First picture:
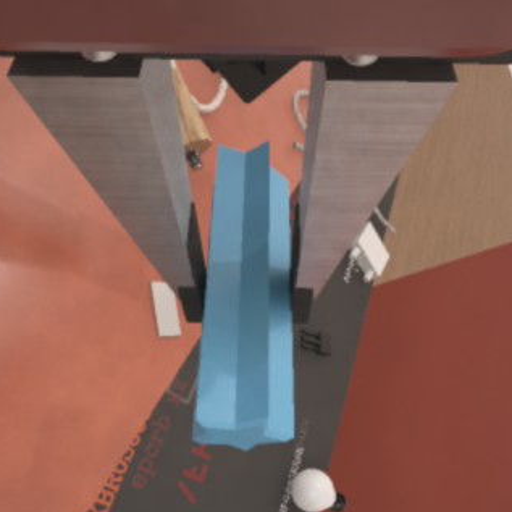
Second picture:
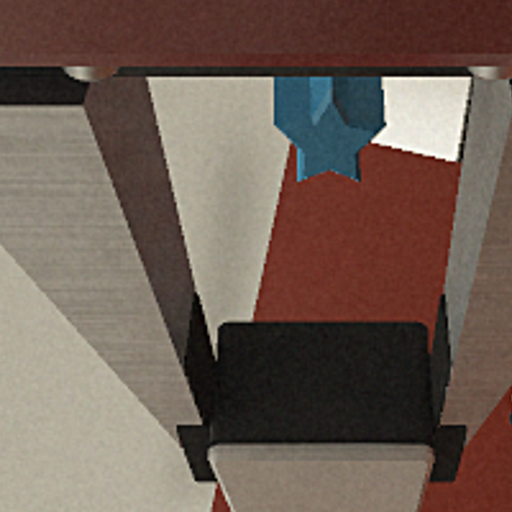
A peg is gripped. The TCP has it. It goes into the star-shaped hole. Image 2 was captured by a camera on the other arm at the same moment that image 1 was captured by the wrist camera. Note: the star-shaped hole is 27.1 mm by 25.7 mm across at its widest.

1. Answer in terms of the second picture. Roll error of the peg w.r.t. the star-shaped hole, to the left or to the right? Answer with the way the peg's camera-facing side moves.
Left
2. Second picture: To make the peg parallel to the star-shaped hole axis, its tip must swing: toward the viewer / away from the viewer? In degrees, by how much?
0 degrees
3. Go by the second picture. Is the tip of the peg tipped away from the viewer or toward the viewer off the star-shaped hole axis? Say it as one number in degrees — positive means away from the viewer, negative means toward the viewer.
0
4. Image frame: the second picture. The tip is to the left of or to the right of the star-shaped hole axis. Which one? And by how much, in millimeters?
Right, 0.3 mm
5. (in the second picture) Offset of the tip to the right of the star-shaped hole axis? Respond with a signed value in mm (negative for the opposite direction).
0.3
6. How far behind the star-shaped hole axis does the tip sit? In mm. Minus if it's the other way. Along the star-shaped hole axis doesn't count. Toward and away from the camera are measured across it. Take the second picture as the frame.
3.4
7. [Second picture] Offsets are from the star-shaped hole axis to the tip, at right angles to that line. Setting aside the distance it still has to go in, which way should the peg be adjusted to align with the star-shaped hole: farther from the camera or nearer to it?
Nearer
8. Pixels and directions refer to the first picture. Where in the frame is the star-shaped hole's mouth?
(252, 41)
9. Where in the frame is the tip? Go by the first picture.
(248, 170)
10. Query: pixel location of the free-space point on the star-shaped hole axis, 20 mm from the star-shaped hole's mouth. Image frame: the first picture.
(249, 72)
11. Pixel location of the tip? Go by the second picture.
(330, 146)
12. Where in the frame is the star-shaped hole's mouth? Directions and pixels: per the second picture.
(326, 379)
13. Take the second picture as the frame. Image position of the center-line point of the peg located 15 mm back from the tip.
(328, 101)
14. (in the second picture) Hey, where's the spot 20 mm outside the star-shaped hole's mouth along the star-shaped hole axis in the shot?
(327, 298)
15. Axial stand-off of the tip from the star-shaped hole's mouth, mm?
68.1 mm
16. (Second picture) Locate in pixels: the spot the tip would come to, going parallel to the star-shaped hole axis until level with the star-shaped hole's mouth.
(327, 388)
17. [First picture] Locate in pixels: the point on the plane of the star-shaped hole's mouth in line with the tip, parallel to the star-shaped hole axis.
(257, 48)
